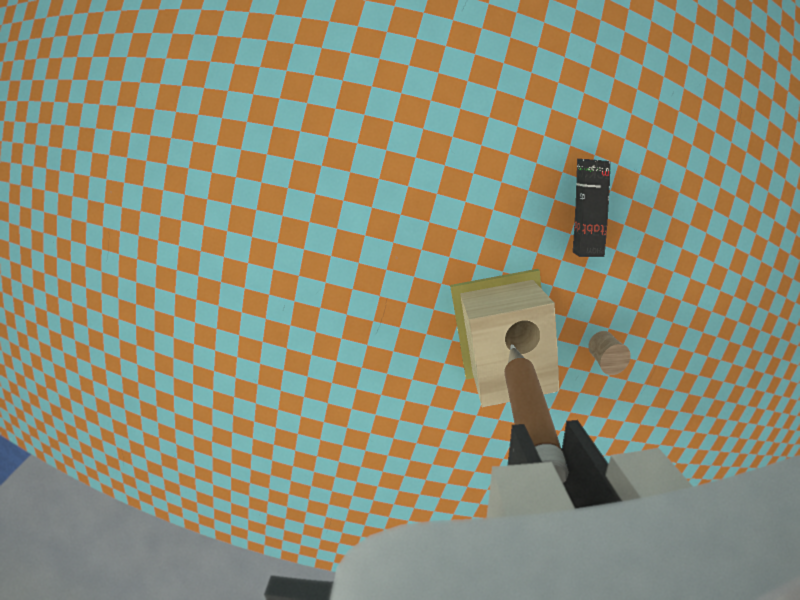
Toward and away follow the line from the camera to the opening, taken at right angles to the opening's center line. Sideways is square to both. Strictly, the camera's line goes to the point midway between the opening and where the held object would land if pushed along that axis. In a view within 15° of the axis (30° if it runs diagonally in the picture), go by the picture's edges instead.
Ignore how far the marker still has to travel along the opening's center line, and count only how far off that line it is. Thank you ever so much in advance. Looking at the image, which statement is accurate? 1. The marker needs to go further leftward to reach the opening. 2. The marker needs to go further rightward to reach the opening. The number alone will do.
2
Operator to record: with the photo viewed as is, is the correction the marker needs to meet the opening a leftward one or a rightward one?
Rightward
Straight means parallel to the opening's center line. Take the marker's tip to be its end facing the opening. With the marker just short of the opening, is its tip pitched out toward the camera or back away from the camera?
Back away from the camera
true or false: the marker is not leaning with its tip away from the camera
false
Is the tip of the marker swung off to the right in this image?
Yes.
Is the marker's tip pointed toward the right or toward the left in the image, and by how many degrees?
Toward the right, 4°
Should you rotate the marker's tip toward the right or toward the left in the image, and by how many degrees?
Toward the left, 4°
